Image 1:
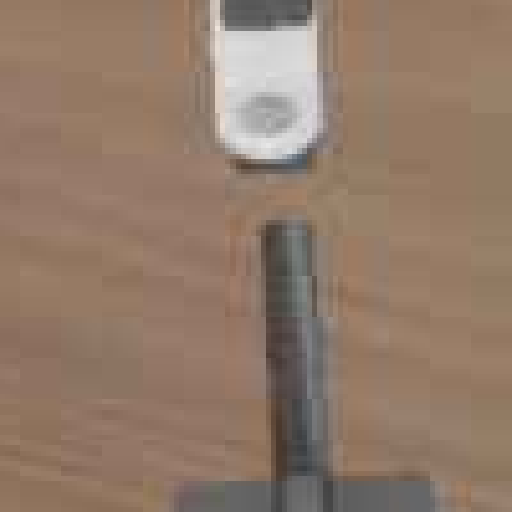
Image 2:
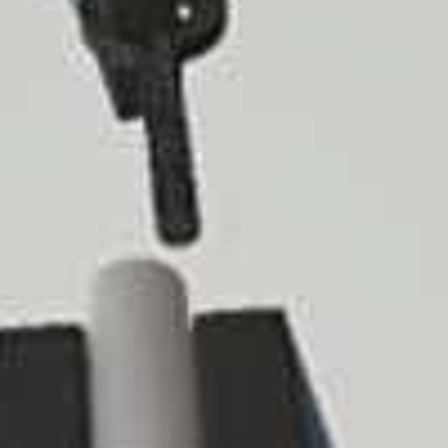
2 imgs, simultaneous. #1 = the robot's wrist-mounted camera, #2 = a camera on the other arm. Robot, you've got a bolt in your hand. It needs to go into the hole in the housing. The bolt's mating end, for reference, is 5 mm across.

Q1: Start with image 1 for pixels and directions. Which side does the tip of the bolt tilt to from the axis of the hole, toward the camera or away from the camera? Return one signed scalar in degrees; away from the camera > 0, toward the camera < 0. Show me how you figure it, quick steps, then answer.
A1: Tip at (286, 231)
30 mm back along its center line: (302, 495)
If it were straight, that would be at (300, 497)
The difference has a component of 1.6 px toward the camera
At about 6.51 px/mm, that's 1.6 / 6.51 = 0.2 mm
Its tail end leans asin(0.2 / 30) = 0° that way
So: 0

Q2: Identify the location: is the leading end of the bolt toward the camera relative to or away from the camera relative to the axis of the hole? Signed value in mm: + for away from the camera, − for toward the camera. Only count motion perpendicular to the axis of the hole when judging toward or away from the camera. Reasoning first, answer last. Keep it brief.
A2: Image 1: tip at (286, 231), hole at (268, 120)
Image 2: tip at (179, 232), hole at (136, 294)
Let g be the gap along the axis, d the offset away from image 1's camera, and s the offset to the right in image 1
s ≈ 1.2 mm
In image 1 it looks 10.2 mm out along the axis: 0.7 g + 0.72 d = 10.2
In image 2 it looks 4.9 mm across the axis (right is positive): 1.0 d + 0.01 s = 4.9
Solving: g = 9.5 mm, d = 4.9 mm
So: 4.9

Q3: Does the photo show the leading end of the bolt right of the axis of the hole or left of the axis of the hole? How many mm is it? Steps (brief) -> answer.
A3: Tip at (286, 231), hole at (268, 120)
Gap along the axis ≈ 9.6 mm
Pushed straight in, it lands at (282, 157)
Its miss has a component of 12.3 px right
Scale that way ≈ 10.43 px/mm
Offset = 12.3 / 10.43 = 1.2 mm
So: Right, 1.2 mm
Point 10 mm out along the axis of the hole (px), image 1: (272, 199)
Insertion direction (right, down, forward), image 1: [-0.05, -0.85, 0.52]
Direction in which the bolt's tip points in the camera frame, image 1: [-0.05, -0.85, 0.53]
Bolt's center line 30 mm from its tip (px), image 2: (158, 58)
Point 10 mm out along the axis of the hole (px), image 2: (131, 225)
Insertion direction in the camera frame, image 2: [0.05, 0.75, -0.65]
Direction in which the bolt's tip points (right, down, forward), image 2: [0.06, 0.75, -0.66]
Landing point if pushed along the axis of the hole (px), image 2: (186, 299)
